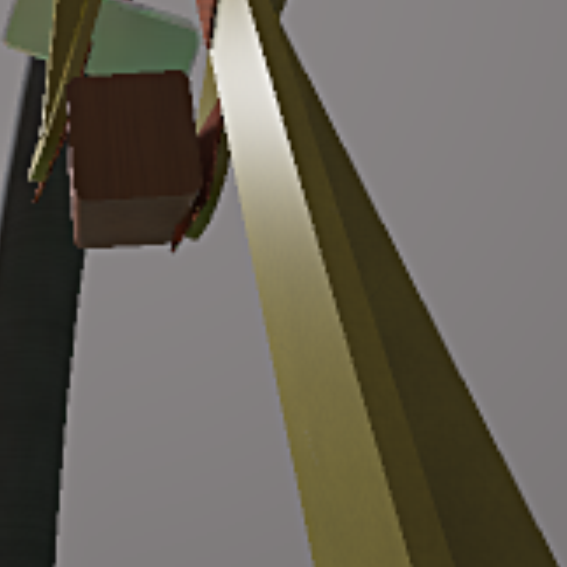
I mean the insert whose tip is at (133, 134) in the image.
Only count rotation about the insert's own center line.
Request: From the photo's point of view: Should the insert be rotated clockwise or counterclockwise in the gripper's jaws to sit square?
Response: clockwise

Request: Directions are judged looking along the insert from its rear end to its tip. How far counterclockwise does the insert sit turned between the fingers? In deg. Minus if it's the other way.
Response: -22
